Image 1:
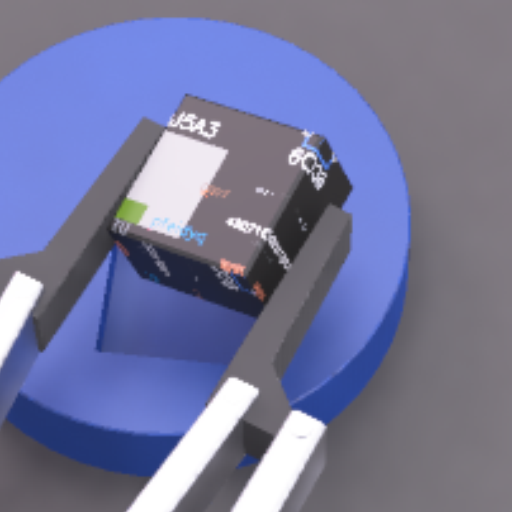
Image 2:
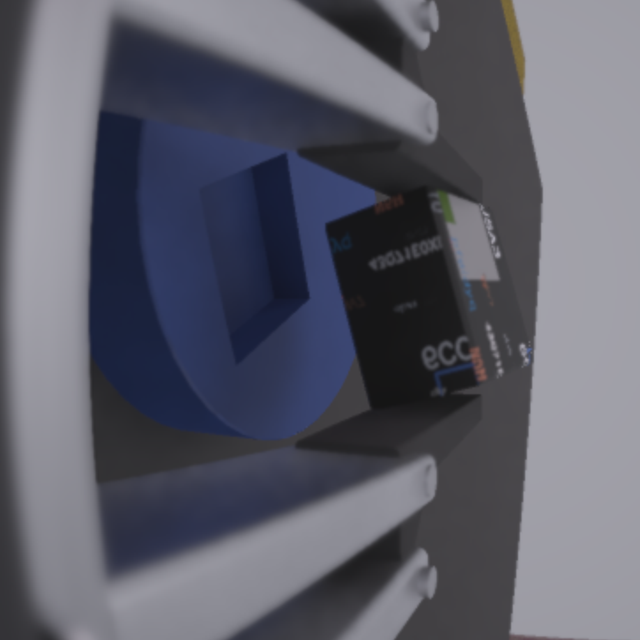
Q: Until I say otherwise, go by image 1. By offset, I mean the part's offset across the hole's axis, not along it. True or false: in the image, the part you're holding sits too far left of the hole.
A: False
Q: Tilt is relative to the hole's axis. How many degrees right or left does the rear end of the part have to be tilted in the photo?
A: 17° right.
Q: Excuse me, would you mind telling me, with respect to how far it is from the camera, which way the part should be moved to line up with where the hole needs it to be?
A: Farther from the camera
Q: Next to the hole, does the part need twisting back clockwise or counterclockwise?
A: counterclockwise
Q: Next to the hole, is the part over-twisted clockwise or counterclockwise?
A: clockwise
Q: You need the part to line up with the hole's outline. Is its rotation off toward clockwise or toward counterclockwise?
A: It's off toward clockwise.
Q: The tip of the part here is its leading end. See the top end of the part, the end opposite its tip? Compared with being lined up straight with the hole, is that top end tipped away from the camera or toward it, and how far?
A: Away from the camera, 3 degrees.
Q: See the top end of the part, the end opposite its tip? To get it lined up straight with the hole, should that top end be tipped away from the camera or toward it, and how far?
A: Toward the camera, 3 degrees.
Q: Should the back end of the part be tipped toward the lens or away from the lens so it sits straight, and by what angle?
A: Toward the lens, 3°
